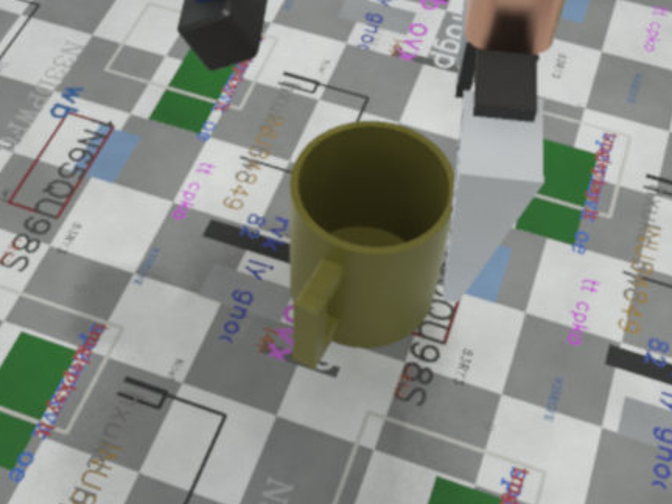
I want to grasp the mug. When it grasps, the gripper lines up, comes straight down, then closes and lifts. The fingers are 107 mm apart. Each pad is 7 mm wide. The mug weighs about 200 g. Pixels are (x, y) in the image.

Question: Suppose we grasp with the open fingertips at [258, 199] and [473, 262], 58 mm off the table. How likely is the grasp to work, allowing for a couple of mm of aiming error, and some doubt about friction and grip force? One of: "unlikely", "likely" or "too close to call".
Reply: likely
